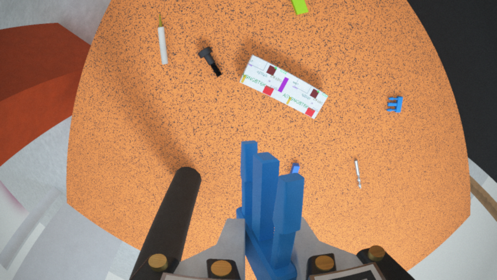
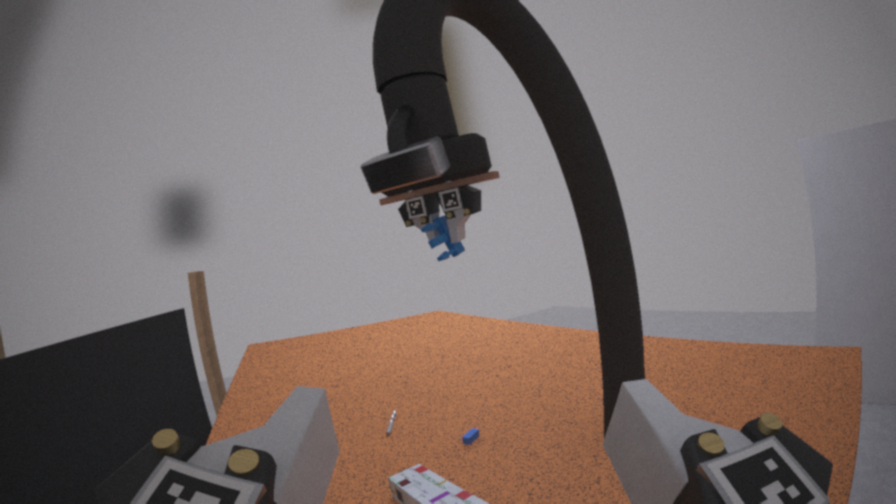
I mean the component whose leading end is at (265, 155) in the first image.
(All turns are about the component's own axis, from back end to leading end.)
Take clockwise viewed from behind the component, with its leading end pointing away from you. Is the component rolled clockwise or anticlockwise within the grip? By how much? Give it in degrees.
clockwise, 18°

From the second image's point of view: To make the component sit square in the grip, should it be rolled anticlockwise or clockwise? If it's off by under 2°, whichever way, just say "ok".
clockwise

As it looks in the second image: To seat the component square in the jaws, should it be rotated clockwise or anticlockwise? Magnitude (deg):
clockwise, 18°

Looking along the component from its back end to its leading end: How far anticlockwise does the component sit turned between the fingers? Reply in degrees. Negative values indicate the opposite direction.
-18
